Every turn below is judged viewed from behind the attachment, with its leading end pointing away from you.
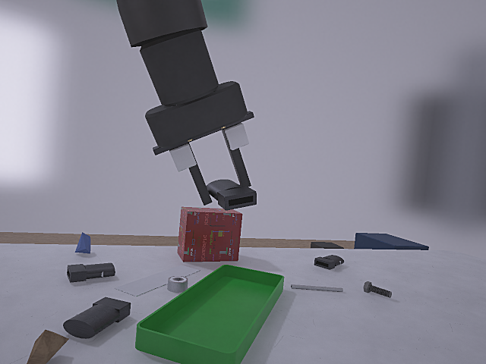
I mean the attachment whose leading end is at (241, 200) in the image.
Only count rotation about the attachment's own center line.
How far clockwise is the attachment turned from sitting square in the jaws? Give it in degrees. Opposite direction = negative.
-17
